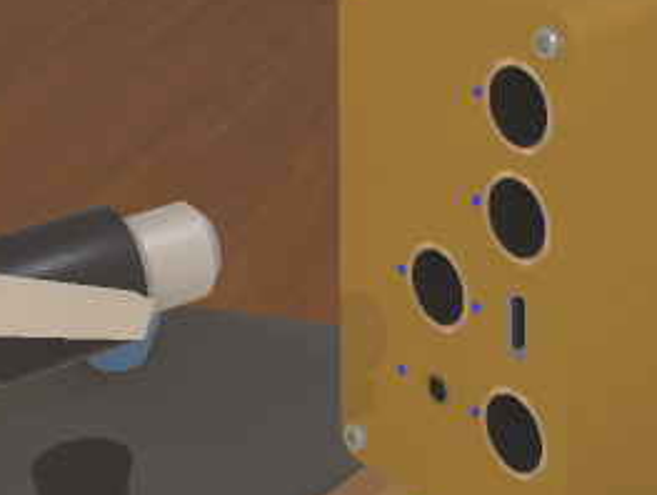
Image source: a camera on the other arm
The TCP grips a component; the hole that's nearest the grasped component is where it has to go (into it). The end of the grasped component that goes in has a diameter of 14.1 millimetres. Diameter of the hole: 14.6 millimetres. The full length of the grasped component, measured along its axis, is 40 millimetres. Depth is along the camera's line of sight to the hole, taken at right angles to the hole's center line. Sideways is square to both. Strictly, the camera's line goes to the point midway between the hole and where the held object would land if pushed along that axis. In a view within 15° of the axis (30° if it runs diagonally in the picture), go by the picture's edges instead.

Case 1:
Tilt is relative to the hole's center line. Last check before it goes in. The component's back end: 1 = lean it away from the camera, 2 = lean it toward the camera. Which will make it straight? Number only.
2
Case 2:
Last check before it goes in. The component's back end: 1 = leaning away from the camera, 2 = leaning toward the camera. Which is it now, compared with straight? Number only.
1
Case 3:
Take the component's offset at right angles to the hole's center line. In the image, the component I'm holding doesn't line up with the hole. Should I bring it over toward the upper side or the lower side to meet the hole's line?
upper
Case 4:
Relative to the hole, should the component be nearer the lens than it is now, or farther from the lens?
Farther
